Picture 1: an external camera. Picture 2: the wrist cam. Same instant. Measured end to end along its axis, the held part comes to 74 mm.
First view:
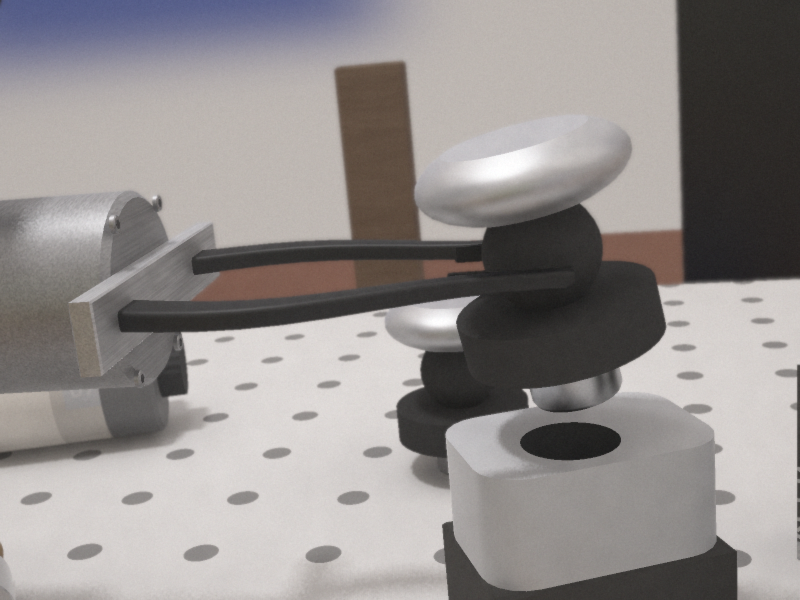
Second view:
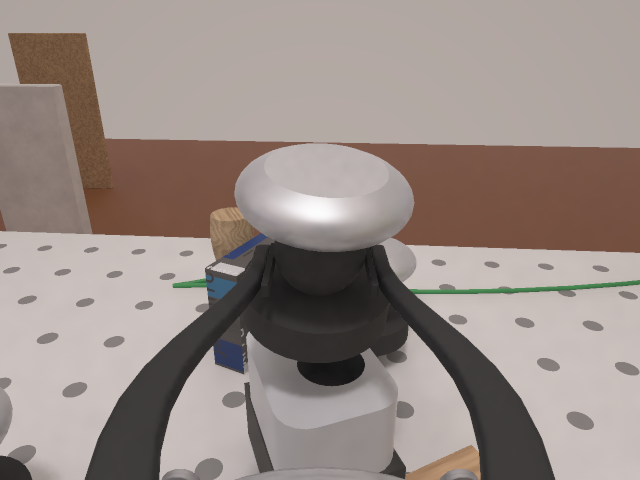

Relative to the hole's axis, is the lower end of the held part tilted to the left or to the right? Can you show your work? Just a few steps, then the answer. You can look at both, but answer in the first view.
Lower end at (577, 392)
50 mm back along its center line: (534, 224)
If it were straight, that would be at (568, 215)
The difference has a component of 33.9 px to the left
At about 3.79 px/mm, that's 33.9 / 3.79 = 8.9 mm
Its rear end leans asin(8.9 / 50) = 10° that way, so its lower end points to the right
=> Right

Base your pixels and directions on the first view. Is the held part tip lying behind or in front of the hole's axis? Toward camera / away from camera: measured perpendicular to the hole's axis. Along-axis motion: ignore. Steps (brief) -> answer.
The first view: lower end at (577, 392), hole at (570, 440)
The second view: lower end at (312, 335), hole at (330, 363)
Let g be the gap along the axis, d the offset away from the first view's camera, and s the offset to the right in the first view
s ≈ 2.8 mm
In the first view it looks 13.3 mm out along the axis: 0.93 g + 0.38 d = 13.3
In the second view it looks -7.5 mm across the axis (right is positive): -1.0 d + 0.01 s = -7.5
Solving: g = 11.2 mm, d = 7.5 mm
=> Behind

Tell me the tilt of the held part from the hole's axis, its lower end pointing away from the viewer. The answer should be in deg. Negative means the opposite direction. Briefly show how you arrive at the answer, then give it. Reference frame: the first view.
If it were straight, the held part would be seen about 70° from end-on
It's seen about 66° from end-on
Its rear end leans 70 - 66 = 4° toward the viewer, so its lower end points away from the viewer
=> +4
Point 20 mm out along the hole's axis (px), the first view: (566, 371)
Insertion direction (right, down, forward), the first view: [0.09, 0.96, 0.25]
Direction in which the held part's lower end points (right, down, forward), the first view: [0.28, 0.92, 0.29]
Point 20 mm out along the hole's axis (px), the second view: (331, 321)
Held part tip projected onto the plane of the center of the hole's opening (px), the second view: (312, 358)
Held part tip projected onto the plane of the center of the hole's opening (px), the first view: (579, 429)

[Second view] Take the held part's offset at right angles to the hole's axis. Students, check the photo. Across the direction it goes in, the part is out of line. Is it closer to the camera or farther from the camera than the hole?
Farther

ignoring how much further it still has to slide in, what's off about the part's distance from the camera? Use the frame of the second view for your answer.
it's too far
